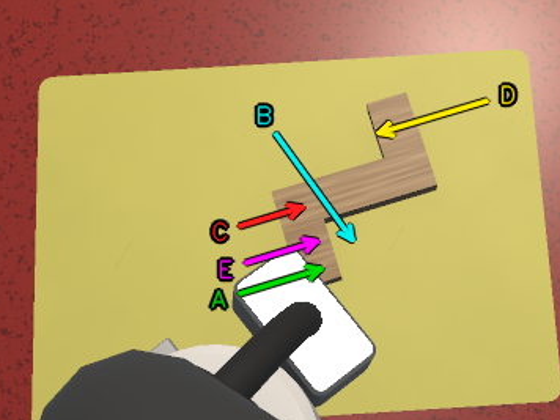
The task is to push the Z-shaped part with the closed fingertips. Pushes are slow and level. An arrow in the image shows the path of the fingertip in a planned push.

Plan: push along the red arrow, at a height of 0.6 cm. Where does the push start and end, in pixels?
From (240, 226) to (301, 207)

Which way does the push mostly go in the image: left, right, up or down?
right

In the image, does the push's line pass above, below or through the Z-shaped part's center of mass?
Through it

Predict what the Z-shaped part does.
It slides along with almost no turn.
